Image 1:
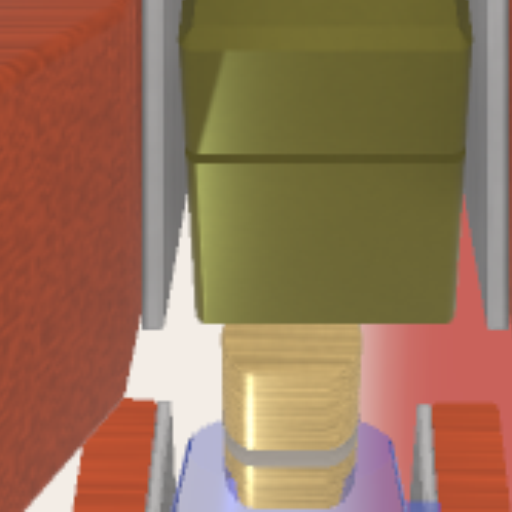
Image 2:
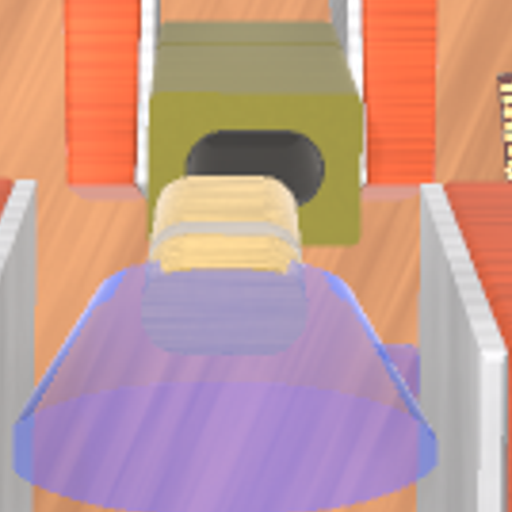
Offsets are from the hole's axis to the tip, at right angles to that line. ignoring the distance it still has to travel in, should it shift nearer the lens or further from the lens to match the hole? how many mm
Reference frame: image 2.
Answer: further from the lens, 0.7 mm

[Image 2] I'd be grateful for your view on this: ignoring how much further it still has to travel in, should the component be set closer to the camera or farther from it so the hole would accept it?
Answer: farther

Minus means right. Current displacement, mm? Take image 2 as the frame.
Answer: 2.7 mm

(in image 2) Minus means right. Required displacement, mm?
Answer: -2.7 mm
